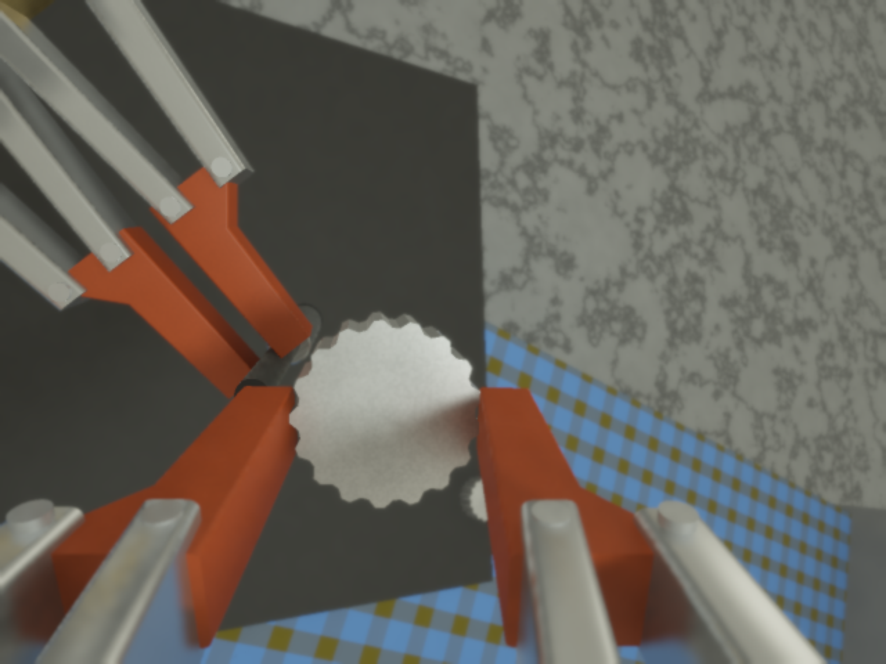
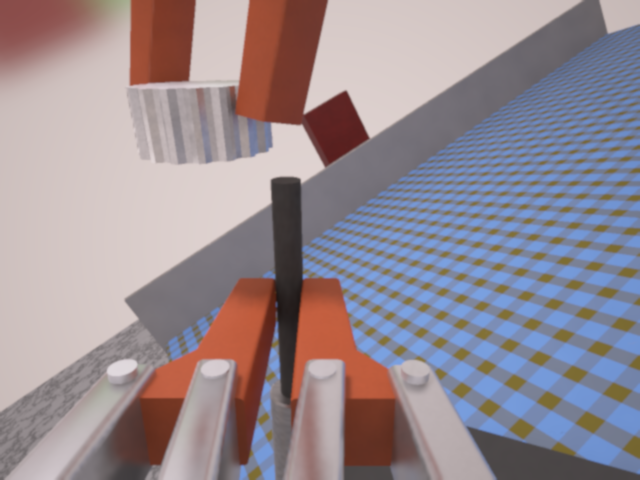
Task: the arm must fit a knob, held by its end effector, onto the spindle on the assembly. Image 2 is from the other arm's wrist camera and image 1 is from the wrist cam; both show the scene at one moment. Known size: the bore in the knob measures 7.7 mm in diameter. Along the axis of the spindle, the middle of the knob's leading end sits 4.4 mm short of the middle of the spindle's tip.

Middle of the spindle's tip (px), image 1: (252, 395)
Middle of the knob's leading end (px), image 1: (384, 394)
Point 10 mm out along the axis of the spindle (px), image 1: (242, 408)
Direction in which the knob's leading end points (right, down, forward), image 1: [-0.14, -0.12, 0.98]
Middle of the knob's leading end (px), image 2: (208, 149)
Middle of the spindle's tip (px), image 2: (285, 179)
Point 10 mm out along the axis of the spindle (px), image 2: (284, 137)
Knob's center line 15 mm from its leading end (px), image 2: (200, 91)
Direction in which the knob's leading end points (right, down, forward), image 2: [0.02, 0.92, 0.40]
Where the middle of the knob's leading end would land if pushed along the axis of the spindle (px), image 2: (209, 165)
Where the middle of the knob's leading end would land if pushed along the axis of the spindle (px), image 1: (383, 389)
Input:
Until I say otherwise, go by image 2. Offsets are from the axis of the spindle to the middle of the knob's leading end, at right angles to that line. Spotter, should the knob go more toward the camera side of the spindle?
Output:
Yes
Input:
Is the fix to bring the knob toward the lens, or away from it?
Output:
Toward the lens, 20.5 mm.
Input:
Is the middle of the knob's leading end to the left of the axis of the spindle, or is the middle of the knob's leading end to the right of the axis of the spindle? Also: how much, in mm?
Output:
Left, 19.0 mm
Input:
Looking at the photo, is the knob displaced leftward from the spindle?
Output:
Yes
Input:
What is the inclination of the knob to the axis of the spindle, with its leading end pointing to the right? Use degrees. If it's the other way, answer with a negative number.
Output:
1.4
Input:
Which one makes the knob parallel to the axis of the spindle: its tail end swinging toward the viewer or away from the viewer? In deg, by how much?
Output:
Away, 1.1°
